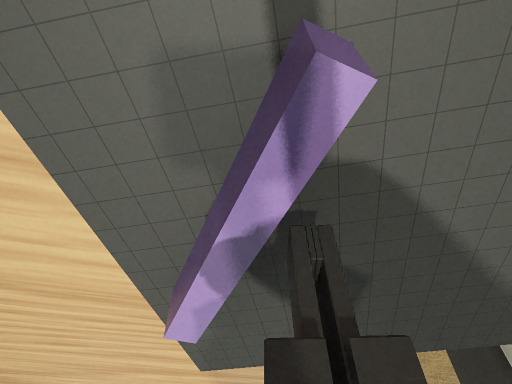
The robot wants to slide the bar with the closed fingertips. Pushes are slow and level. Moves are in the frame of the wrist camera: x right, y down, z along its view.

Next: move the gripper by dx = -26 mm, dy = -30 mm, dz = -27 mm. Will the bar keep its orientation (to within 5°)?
No

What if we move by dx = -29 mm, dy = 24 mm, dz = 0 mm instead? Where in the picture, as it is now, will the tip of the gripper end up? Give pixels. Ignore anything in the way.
(236, 301)
